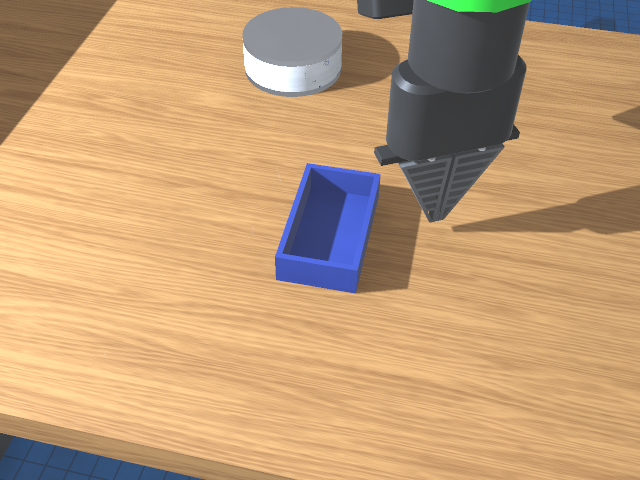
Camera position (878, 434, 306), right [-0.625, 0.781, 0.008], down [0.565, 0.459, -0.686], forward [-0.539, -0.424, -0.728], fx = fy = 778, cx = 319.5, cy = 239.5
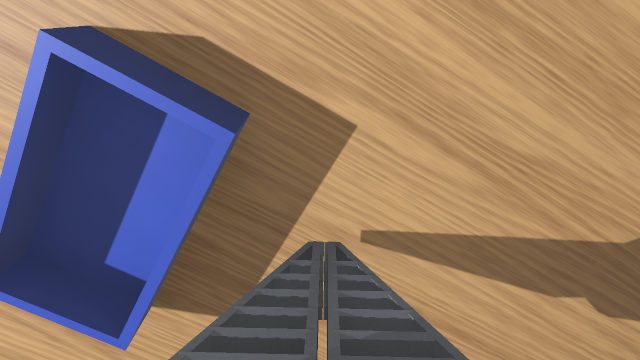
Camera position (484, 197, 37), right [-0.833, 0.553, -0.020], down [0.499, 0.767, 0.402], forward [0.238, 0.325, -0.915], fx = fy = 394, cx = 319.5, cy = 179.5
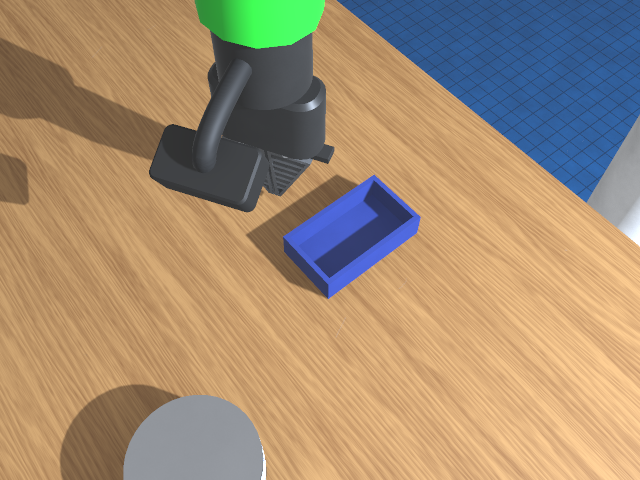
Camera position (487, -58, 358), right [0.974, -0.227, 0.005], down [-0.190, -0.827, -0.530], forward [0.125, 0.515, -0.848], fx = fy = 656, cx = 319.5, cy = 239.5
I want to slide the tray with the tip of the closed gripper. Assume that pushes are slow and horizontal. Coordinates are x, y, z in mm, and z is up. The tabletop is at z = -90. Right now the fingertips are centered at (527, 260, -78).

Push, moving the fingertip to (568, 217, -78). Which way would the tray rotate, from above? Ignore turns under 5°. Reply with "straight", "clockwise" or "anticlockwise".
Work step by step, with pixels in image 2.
The push goes from (324, 247) to (149, 212).
In image 2, it goes mostly left.
The center of mass is at (113, 197). Projected to the push's height, it's at (108, 203).
The push's line passes through the center of mass.
Pushing left, through the center of mass, slides it with almost no turn.
Answer: straight

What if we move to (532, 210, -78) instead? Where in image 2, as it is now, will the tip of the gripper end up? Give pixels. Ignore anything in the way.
(219, 140)
